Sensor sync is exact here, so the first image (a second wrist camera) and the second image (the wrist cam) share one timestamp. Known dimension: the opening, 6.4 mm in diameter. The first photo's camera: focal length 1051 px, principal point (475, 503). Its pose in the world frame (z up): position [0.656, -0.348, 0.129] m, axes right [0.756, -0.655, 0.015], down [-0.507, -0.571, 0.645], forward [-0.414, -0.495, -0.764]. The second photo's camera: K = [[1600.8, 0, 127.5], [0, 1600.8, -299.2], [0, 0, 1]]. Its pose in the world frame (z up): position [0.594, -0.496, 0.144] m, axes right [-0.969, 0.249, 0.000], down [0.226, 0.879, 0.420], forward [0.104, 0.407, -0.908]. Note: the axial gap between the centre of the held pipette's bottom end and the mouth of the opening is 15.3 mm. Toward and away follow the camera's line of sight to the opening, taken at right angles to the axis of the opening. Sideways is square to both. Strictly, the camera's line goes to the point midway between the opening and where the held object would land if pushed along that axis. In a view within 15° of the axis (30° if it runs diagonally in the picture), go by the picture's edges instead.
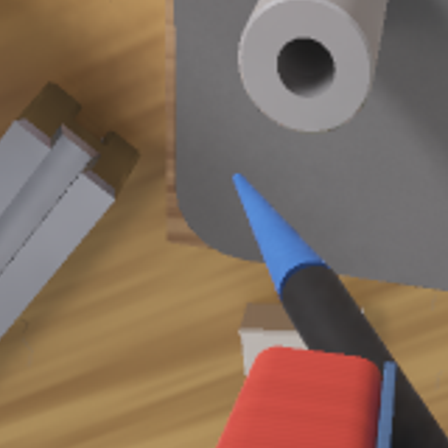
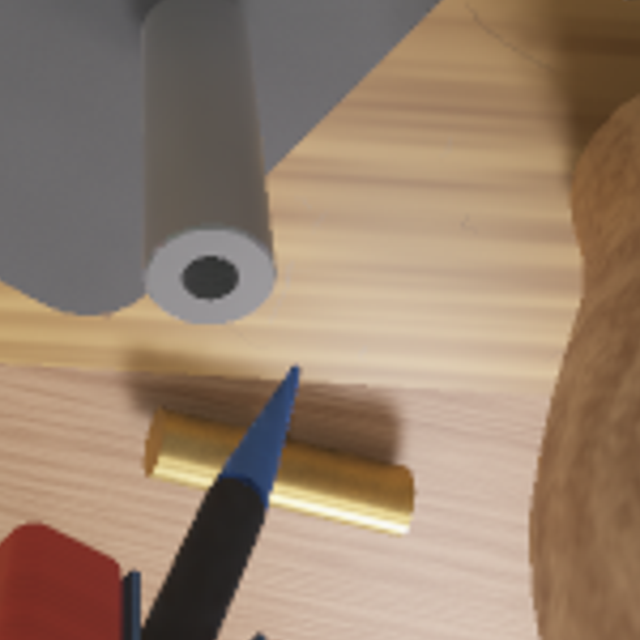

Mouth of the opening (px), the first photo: (306, 68)
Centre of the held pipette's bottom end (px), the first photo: (238, 178)
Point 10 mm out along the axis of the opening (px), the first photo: (295, 100)
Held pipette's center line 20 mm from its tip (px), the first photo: (301, 278)
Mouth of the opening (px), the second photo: (210, 278)
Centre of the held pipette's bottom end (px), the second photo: (296, 369)
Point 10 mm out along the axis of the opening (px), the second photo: (214, 349)
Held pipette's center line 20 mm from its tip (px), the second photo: (243, 488)
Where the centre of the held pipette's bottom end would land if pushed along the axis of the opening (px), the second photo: (283, 259)
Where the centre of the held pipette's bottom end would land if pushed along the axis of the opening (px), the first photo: (259, 123)
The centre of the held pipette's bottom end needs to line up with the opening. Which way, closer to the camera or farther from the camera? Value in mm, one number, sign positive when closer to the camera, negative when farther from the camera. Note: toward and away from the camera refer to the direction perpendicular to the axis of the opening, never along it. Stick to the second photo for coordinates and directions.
-2
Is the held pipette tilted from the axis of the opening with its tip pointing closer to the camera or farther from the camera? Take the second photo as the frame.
Farther
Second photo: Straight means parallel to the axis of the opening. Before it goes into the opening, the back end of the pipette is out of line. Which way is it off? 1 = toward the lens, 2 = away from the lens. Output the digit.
1
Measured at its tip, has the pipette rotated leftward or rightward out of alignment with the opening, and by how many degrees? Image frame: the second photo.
Rightward, 18°
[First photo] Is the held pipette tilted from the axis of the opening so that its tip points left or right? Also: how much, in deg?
24° left
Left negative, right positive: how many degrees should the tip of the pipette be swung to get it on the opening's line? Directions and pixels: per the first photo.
24°
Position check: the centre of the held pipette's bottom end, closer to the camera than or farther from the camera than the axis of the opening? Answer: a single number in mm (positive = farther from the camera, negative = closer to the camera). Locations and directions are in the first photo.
8
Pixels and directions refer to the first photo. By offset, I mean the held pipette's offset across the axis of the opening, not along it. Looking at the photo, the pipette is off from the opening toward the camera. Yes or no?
No
